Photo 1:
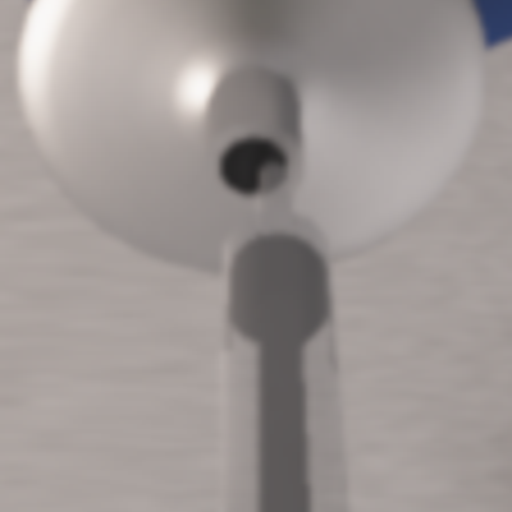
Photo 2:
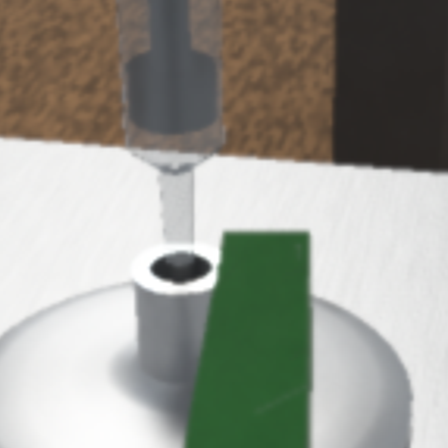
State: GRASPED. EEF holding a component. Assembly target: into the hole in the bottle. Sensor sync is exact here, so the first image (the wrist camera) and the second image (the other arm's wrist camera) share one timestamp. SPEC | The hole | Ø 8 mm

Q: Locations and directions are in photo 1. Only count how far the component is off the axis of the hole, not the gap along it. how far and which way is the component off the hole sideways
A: 2 mm right
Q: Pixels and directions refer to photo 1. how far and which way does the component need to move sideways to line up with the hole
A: 2 mm left
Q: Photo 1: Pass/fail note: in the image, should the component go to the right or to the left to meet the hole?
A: To the left
